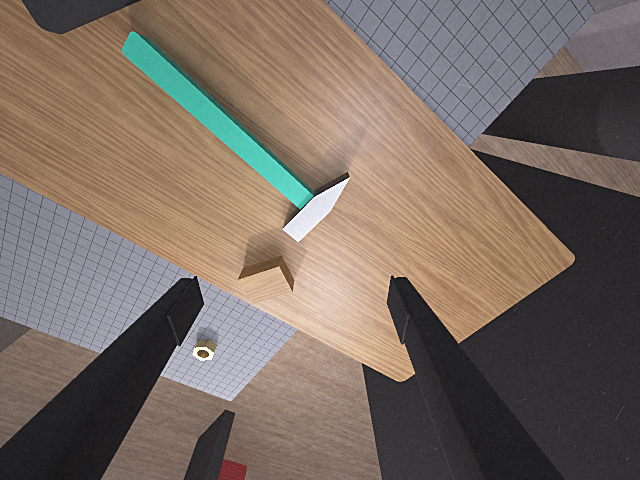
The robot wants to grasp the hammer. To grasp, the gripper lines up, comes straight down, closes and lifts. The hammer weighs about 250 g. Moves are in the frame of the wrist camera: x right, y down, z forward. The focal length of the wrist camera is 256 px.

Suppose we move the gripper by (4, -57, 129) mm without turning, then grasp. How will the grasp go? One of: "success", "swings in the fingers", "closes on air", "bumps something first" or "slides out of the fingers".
success

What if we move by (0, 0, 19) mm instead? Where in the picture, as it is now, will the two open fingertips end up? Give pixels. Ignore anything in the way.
(218, 283) and (379, 282)

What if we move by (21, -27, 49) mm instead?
(270, 233) and (401, 233)

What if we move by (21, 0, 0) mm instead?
(247, 290) and (434, 289)

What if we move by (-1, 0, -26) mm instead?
(163, 304) and (405, 303)

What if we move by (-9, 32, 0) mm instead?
(181, 362) and (369, 361)

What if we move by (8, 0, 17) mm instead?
(231, 283) and (395, 283)

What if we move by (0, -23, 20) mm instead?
(218, 238) and (378, 238)

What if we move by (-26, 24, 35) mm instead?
(184, 319) and (328, 318)
